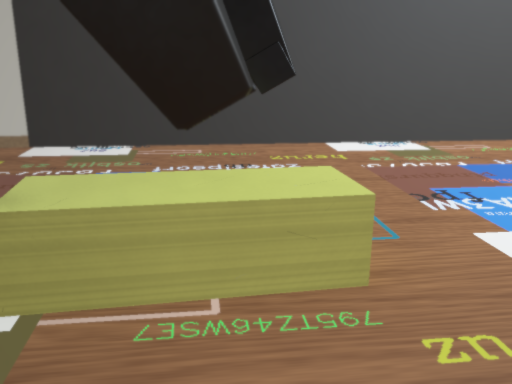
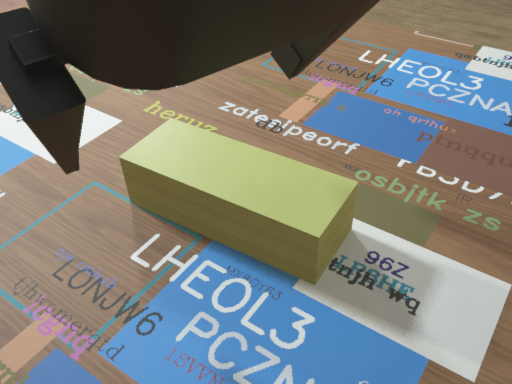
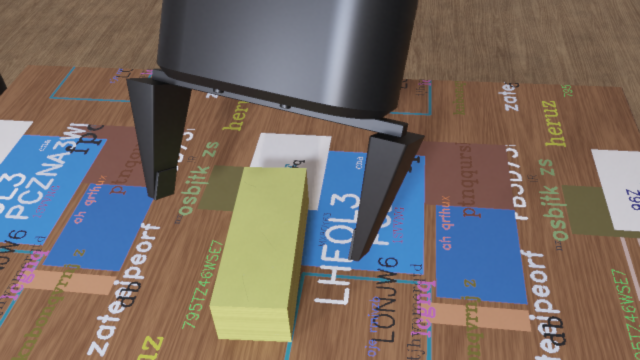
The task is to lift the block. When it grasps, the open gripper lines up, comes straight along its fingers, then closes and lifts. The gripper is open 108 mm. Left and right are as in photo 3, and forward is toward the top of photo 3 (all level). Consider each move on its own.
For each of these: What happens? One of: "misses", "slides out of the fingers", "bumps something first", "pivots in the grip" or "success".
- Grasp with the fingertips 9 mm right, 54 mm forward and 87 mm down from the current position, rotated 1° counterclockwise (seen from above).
bumps something first
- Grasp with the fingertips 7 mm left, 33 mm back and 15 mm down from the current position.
misses
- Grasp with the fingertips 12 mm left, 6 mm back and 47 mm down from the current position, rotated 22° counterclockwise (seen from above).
success
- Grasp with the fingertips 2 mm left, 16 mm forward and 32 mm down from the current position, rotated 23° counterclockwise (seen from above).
success
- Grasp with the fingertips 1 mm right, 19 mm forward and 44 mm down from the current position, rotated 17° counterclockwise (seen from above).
success
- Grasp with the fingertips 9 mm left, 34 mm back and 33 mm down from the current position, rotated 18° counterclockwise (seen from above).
success
